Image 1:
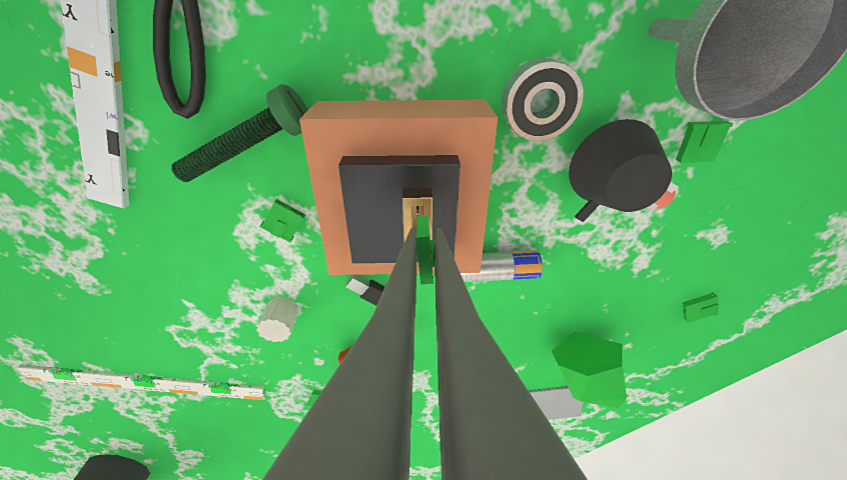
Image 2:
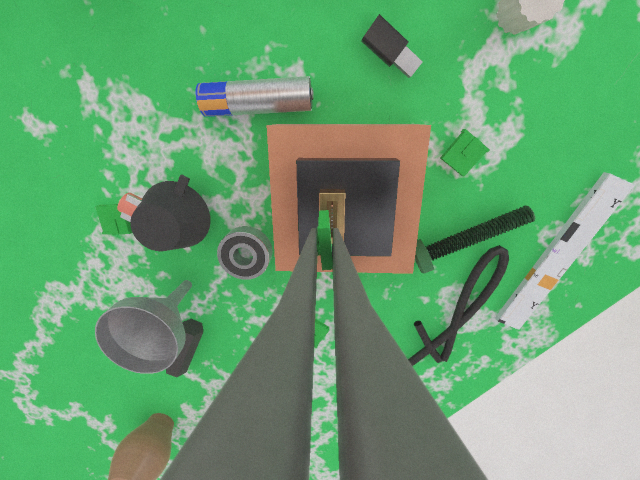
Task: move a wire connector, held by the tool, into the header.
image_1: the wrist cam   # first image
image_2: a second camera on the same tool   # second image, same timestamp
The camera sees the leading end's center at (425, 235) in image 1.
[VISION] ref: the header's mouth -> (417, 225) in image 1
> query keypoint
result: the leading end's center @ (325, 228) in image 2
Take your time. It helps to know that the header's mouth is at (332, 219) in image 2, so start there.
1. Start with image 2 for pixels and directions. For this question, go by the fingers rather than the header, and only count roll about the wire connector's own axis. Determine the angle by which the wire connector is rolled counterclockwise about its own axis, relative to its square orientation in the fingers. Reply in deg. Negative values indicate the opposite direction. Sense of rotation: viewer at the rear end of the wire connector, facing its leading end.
+5

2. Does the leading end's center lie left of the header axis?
yes

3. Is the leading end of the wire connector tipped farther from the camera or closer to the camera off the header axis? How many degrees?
6 degrees closer

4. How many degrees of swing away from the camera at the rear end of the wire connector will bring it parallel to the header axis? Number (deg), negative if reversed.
-6

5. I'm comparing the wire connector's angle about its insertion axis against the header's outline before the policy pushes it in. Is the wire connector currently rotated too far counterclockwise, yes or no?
Yes.

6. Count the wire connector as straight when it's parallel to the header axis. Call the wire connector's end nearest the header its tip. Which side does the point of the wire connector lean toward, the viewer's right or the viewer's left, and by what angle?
The viewer's left, 2°

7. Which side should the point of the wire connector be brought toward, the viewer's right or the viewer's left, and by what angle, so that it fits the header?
The viewer's right, 2°

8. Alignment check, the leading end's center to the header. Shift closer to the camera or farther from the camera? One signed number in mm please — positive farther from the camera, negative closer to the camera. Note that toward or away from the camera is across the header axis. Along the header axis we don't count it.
-1.3

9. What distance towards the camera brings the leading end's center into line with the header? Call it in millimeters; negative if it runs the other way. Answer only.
+1.3
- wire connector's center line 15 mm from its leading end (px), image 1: (424, 253)
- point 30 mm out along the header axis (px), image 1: (418, 266)
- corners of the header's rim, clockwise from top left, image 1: (411, 206), (423, 206), (423, 243), (412, 243)
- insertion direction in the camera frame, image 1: [-0.02, -0.56, 0.83]
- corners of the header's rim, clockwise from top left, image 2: (327, 200), (337, 200), (336, 237), (326, 237)
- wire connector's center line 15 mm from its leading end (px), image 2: (325, 242)
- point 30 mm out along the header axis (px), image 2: (331, 241)
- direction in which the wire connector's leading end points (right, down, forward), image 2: [0.02, -0.47, 0.88]
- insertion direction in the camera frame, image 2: [0.05, -0.37, 0.93]
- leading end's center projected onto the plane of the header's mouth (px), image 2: (326, 221)
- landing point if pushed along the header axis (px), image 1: (424, 223)
